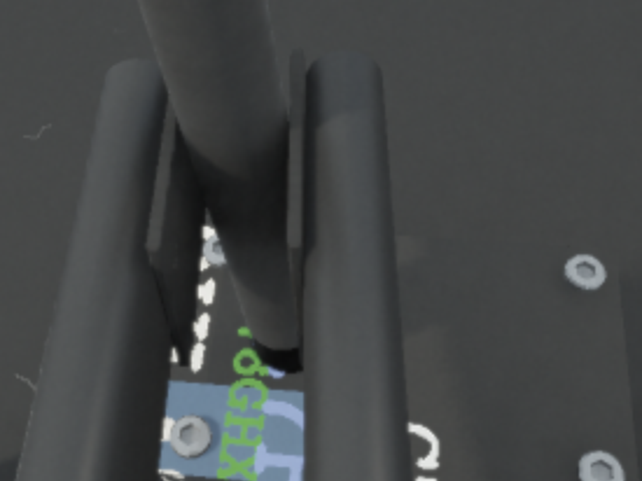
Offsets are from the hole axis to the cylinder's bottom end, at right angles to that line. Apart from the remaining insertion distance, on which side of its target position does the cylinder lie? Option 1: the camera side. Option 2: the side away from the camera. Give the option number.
1

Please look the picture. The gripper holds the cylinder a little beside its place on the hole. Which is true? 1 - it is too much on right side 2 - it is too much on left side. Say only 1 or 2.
2

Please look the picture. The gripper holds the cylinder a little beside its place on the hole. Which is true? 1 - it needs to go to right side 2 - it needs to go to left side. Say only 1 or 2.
1

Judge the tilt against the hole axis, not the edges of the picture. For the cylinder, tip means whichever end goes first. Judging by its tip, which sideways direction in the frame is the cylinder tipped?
Right

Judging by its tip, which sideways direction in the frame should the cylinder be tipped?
Left
